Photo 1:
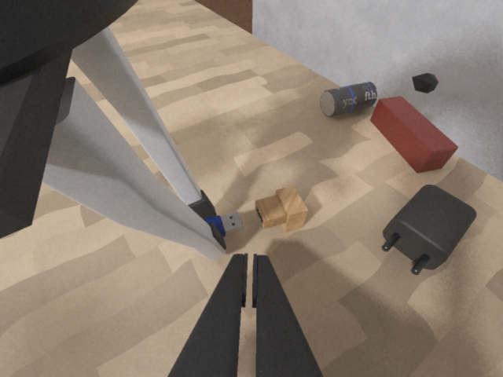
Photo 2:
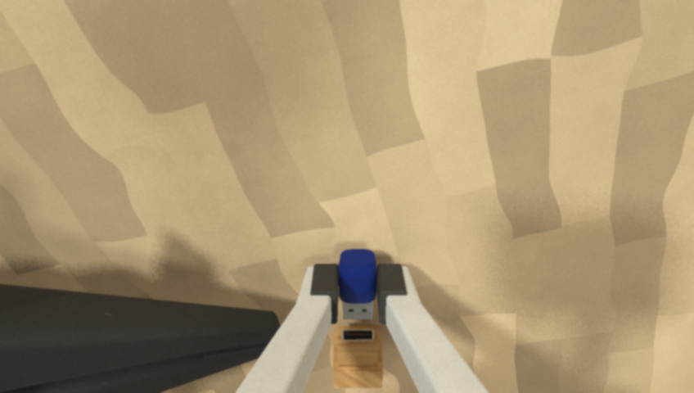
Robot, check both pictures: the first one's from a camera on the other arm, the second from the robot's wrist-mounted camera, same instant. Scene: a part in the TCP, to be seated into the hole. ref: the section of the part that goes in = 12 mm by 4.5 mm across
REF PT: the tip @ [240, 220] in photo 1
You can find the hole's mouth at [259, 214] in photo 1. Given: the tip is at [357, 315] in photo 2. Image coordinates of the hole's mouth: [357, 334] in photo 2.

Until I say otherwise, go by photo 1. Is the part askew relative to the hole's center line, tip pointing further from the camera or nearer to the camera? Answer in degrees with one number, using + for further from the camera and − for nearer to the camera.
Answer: 0
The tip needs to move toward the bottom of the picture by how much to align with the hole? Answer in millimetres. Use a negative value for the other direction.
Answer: -0.1
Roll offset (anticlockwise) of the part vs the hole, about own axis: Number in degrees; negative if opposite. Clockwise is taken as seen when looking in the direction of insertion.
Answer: 0
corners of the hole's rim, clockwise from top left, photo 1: [256, 205], [262, 220], [262, 224], [256, 209]
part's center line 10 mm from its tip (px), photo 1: [225, 224]
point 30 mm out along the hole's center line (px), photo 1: [214, 227]
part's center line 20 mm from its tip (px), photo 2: [357, 281]
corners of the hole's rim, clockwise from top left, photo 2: [343, 330], [372, 330], [372, 339], [343, 339]
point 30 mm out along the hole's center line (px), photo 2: [357, 286]
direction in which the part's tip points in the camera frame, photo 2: [0.01, 0.80, 0.60]
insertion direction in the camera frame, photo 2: [0.01, 0.80, 0.60]
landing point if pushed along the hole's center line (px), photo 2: [357, 334]
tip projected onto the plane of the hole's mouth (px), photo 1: [259, 215]
